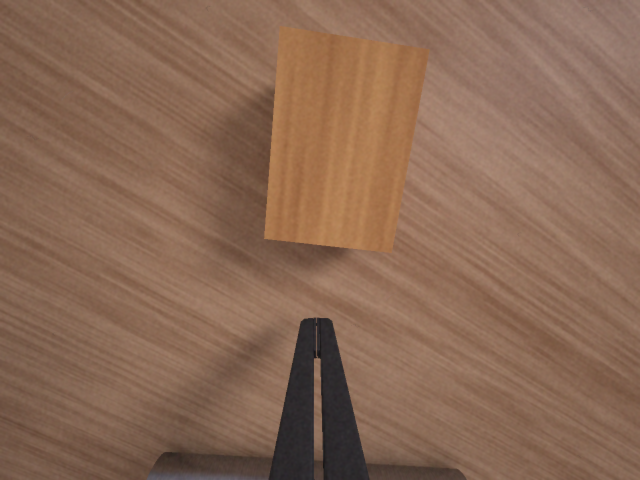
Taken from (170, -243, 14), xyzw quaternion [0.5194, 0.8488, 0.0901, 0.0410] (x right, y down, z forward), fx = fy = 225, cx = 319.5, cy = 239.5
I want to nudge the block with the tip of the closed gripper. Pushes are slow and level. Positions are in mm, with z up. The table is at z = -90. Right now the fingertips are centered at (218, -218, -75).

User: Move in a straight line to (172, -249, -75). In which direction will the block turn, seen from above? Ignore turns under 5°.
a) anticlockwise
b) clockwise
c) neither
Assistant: b

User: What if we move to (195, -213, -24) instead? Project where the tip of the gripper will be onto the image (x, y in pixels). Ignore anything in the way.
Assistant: (395, 379)
